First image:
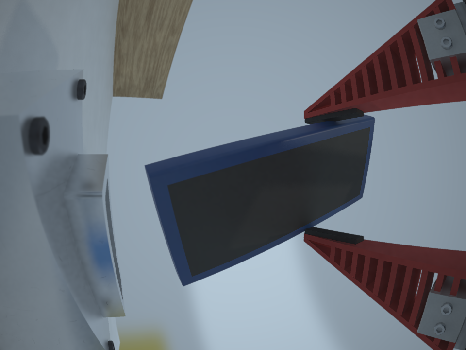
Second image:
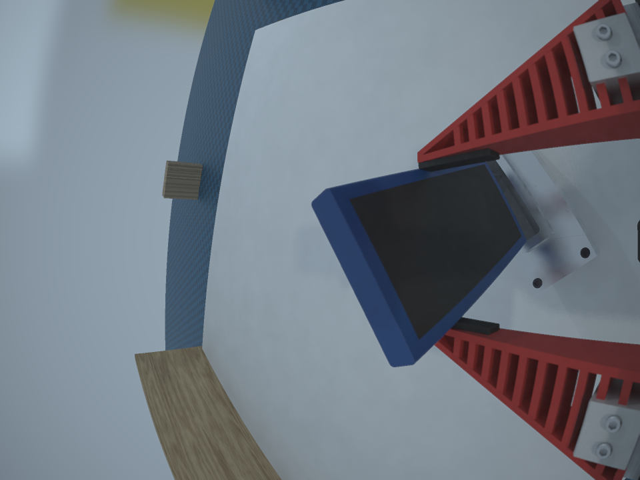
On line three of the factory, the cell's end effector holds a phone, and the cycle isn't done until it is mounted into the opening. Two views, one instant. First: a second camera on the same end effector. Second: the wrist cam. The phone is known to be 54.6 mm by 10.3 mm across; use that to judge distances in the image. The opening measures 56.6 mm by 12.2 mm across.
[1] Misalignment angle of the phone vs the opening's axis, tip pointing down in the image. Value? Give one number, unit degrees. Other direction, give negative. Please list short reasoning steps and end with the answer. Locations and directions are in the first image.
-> Tip at (164, 234)
50 mm back along its center line: (273, 195)
If it were straight, that would be at (275, 223)
The difference has a component of 27.7 px up in the image
At about 2.2 px/mm, that's 27.7 / 2.2 = 12.6 mm
Its rear end leans asin(12.6 / 50) = 15° that way, so its tip points down in the image
Answer: 15
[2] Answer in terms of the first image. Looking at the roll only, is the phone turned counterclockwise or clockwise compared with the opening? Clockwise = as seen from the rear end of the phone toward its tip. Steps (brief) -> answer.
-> Across its tip, its midline runs from (146, 169) to (179, 279)
Matched to the opening, that would run from (148, 175) to (176, 272)
So it's rolled about 9° clockwise
Answer: clockwise
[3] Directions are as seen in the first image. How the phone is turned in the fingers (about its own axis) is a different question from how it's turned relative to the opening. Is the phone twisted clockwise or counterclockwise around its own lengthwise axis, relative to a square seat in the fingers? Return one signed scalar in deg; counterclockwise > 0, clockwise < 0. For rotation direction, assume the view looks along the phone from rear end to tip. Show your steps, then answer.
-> Across its tip, its midline runs from (146, 169) to (179, 279)
Square in the fingers, that would run from (143, 164) to (186, 293)
So it's rolled about 22° counterclockwise
Answer: 22
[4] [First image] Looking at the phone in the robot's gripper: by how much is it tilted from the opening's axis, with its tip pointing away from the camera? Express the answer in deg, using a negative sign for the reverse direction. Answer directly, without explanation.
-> 6
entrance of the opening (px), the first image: (114, 250)
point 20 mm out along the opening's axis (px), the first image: (166, 247)
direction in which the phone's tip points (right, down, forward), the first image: [-0.88, 0.27, -0.39]
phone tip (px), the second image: (499, 202)
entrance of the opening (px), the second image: (509, 197)
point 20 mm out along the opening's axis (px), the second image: (499, 193)
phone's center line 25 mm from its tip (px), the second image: (484, 211)
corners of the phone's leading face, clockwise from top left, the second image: (469, 164), (482, 155), (527, 242), (512, 248)
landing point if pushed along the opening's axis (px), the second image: (509, 205)
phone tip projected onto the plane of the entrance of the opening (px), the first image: (112, 237)
